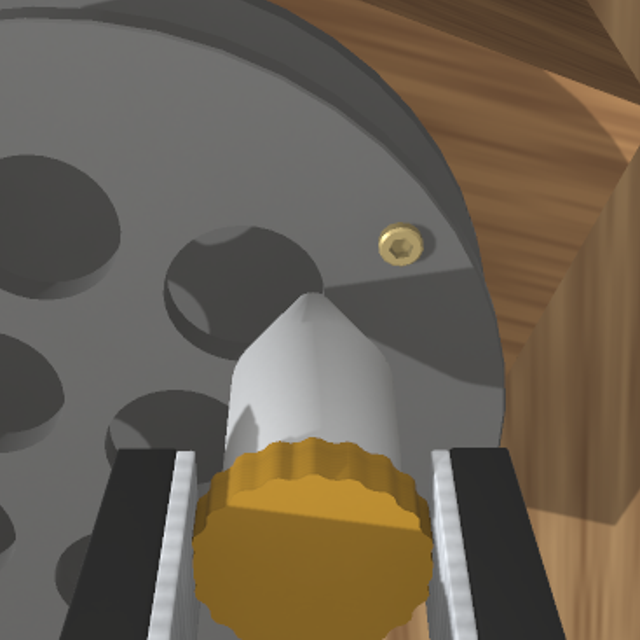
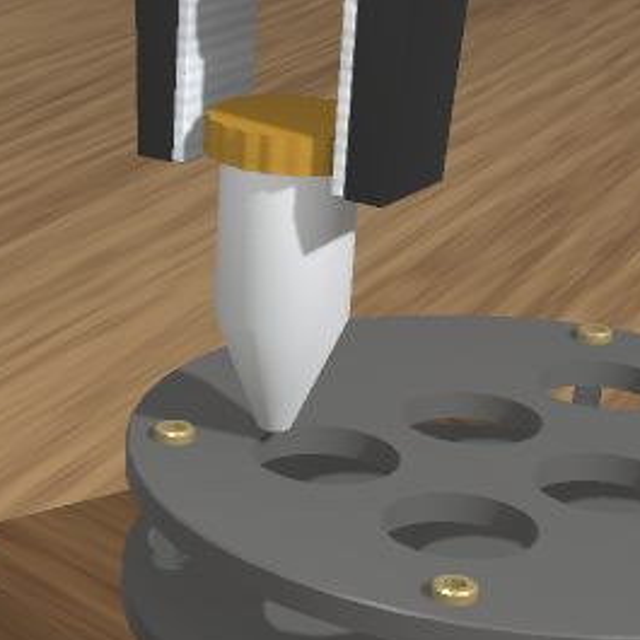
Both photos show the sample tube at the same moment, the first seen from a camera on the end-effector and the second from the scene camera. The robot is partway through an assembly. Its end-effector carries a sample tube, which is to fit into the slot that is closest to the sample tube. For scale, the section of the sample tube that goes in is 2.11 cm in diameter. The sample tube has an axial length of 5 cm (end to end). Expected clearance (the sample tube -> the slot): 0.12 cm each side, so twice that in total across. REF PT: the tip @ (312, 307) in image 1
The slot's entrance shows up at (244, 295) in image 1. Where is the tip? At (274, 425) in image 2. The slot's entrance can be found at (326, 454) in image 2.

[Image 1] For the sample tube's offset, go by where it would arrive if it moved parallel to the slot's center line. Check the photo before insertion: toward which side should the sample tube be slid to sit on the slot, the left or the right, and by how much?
The left, 10.0 mm
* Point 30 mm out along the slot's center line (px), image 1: (231, 429)
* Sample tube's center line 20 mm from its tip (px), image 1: (312, 394)
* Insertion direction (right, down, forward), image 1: [-0.01, -0.49, 0.87]
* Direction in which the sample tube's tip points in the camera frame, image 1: [-0.01, -0.49, 0.87]
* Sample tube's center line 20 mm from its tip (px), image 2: (281, 305)
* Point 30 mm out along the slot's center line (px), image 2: (339, 271)
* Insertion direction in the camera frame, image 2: [-0.05, 0.92, 0.40]
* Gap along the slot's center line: 2.2 mm
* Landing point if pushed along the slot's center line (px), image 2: (273, 438)
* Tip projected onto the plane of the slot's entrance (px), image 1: (312, 299)

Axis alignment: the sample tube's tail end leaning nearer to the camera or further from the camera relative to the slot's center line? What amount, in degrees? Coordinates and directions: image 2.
0°
